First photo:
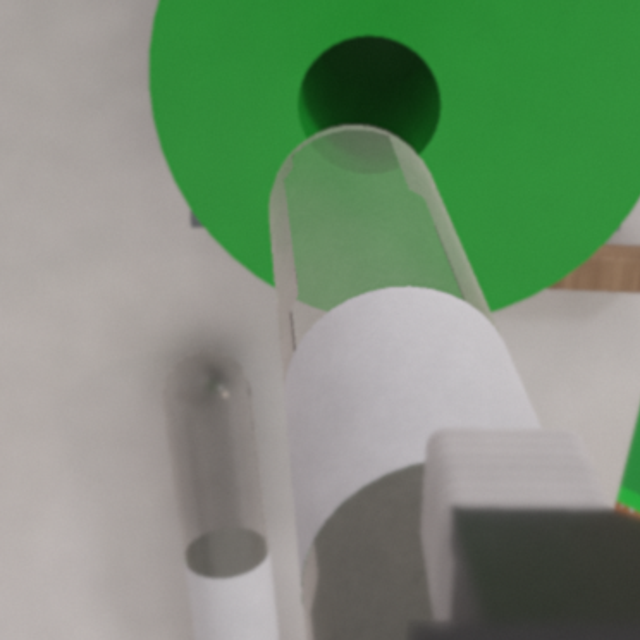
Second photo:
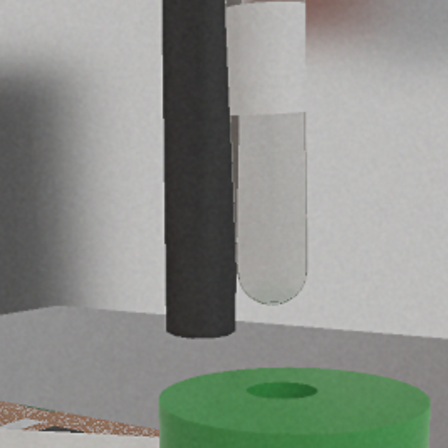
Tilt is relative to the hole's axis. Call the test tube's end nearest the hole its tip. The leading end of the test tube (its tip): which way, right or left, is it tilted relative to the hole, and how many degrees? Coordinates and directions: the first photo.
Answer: Left, 7°

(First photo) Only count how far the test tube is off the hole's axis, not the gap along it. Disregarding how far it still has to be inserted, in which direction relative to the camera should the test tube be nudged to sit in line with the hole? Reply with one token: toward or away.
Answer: toward

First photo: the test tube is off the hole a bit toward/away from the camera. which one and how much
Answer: away, 3 mm

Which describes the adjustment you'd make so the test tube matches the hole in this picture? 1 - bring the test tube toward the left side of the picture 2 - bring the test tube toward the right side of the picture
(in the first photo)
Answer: 2
